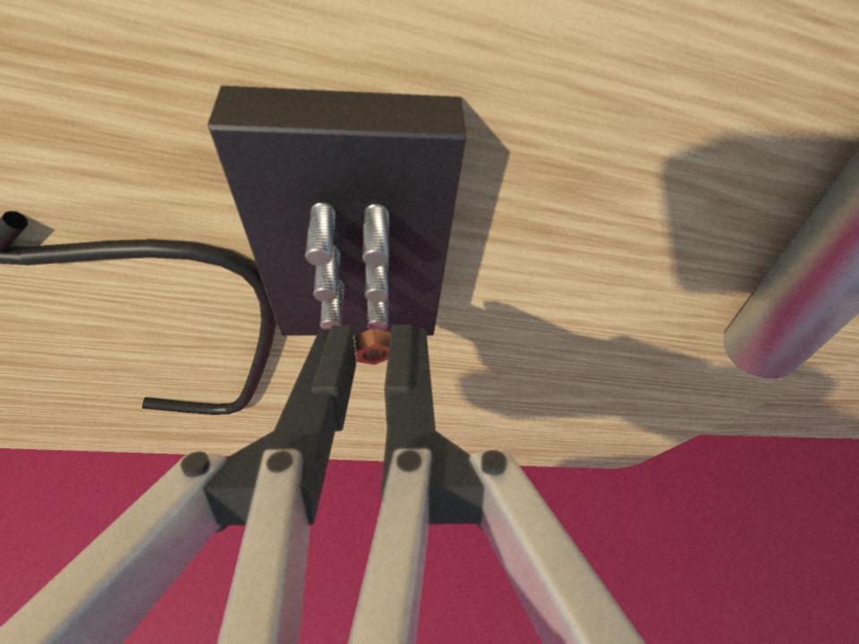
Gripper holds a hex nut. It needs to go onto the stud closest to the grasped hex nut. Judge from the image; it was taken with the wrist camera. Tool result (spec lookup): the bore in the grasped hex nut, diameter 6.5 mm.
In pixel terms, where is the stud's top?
(377, 326)
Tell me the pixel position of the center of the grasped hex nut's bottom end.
(372, 339)
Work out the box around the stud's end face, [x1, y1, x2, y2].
[367, 320, 387, 331]
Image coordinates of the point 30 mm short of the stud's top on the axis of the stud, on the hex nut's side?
(376, 429)
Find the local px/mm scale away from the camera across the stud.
1.9
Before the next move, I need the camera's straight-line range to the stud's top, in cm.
13.3 cm
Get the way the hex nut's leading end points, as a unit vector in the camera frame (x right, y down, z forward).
[-0.18, -0.82, 0.54]
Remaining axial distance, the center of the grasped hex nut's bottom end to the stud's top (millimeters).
5 mm
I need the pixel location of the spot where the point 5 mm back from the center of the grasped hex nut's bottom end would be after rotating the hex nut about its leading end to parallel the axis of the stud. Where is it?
(372, 355)
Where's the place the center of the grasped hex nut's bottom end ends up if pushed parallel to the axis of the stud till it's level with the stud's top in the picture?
(372, 325)
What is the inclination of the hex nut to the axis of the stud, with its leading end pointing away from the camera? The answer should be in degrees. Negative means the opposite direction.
1
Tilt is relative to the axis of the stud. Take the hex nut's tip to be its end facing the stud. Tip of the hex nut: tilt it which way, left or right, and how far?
8° to the right
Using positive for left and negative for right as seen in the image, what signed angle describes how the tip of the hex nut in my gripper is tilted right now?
8°
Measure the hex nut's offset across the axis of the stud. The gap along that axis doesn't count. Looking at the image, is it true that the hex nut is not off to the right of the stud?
Yes
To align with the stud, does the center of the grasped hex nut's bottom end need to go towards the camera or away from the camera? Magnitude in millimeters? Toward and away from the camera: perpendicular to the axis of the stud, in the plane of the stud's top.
1 mm away
